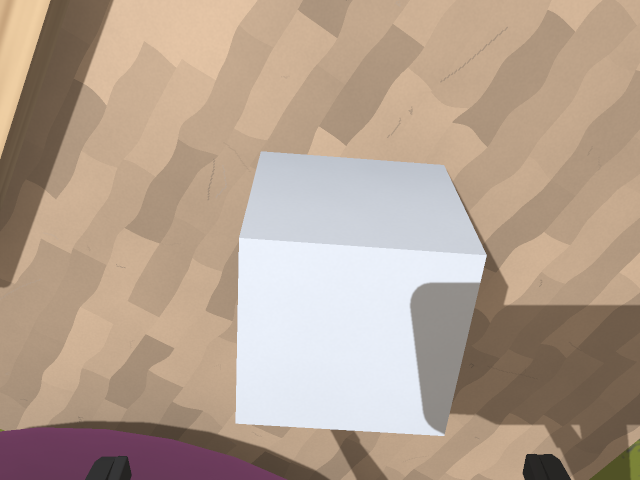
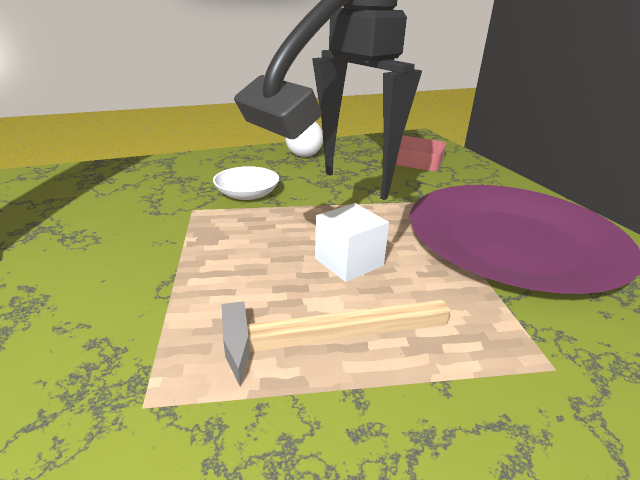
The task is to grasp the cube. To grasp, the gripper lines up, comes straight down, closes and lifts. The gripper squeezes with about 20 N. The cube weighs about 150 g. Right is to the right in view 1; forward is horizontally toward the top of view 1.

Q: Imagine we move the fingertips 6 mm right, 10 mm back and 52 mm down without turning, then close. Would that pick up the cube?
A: Yes.

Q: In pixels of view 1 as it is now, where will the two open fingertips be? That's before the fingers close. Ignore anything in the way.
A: (212, 331) and (481, 329)

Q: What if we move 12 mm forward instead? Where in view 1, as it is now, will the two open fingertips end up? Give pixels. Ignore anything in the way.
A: (120, 415) and (534, 413)
